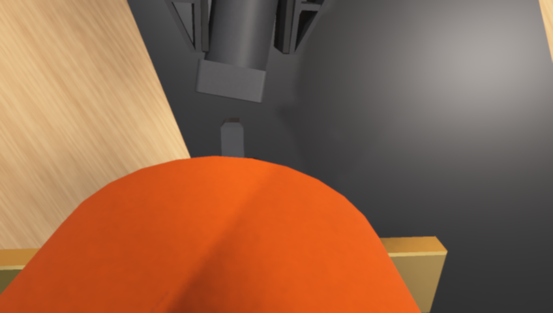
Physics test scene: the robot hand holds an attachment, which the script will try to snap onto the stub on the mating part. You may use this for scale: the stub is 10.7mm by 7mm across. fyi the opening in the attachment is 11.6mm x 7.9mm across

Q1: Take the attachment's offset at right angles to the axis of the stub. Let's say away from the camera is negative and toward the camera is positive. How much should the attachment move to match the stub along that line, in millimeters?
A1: -10.5 mm
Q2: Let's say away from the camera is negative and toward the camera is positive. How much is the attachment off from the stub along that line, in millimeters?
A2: +10.5 mm
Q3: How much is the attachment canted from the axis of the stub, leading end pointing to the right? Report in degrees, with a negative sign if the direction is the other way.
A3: -10
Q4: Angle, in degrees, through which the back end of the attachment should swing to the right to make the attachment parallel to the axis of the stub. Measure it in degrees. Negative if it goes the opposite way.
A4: -10
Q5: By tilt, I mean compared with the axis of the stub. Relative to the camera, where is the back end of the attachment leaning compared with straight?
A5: Away from the camera
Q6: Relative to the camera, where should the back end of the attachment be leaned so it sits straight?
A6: Toward the camera
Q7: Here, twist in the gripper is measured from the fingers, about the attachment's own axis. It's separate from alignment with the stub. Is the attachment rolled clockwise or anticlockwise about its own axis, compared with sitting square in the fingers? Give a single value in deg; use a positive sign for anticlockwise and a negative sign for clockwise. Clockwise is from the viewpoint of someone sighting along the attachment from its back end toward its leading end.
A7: -13
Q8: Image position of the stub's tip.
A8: (232, 120)
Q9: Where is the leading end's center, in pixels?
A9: (231, 95)
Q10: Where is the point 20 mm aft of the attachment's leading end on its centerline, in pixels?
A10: (241, 23)
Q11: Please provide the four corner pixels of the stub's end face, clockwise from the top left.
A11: (226, 117), (239, 117), (239, 122), (224, 122)
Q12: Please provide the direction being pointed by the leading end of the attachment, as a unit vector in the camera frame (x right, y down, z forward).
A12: [-0.18, 0.96, 0.23]
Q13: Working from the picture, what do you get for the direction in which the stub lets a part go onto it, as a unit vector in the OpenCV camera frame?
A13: [-0.01, 0.95, 0.30]
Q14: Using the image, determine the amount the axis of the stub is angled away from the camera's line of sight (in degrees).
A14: 79°
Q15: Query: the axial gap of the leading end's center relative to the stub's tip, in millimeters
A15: 9.5 mm
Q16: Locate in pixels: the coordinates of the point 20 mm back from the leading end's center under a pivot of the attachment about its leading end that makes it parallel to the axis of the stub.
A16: (229, 21)
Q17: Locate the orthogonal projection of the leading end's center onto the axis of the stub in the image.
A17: (231, 91)
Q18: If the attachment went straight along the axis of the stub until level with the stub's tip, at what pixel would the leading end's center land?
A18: (232, 127)
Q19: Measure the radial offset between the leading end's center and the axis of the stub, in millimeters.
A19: 10.5 mm
